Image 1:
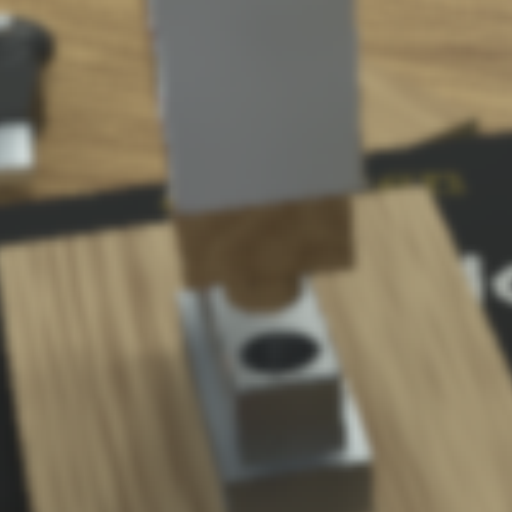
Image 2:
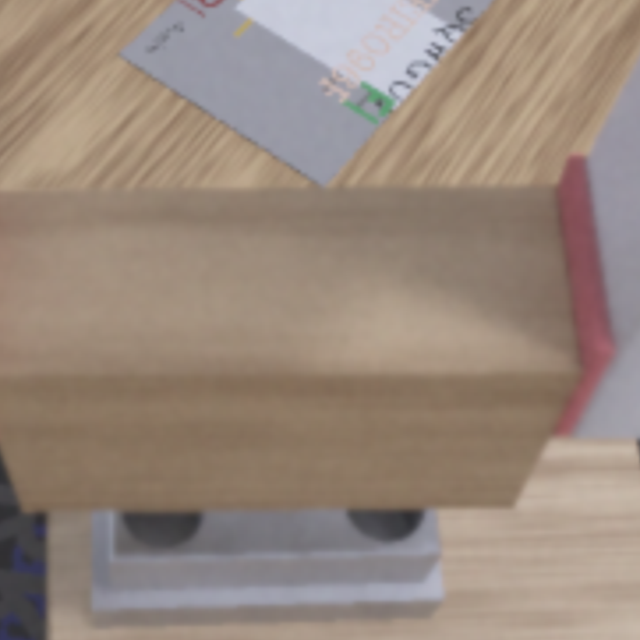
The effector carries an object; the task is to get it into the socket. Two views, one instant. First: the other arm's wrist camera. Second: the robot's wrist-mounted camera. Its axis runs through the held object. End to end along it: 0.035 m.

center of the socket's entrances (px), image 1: [261, 294]
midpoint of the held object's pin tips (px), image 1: [252, 230]
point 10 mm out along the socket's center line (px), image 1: [254, 212]
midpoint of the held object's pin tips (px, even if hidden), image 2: [263, 467]
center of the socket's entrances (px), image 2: [274, 507]
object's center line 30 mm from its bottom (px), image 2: [273, 310]
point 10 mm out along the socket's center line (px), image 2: [285, 468]
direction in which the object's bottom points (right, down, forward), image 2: [0.01, 0.43, 0.90]
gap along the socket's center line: 9.0 mm
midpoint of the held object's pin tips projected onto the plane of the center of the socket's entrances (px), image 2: [255, 502]
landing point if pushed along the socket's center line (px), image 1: [259, 305]
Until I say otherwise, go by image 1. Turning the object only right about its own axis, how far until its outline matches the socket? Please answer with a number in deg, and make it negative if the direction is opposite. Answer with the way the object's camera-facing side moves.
3
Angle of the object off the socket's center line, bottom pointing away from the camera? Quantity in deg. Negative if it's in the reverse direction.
4
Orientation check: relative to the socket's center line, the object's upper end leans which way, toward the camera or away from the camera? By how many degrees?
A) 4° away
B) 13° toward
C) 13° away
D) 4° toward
D
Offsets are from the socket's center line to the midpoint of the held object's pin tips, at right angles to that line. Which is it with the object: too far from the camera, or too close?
Too close to the camera, 2.1 mm.
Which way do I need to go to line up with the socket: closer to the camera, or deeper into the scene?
Deeper into the scene.
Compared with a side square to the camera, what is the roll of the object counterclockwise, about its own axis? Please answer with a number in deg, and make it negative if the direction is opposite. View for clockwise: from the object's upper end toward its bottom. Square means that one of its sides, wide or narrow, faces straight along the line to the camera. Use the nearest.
3
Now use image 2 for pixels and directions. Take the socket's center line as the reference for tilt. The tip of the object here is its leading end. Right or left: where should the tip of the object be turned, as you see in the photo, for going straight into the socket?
left
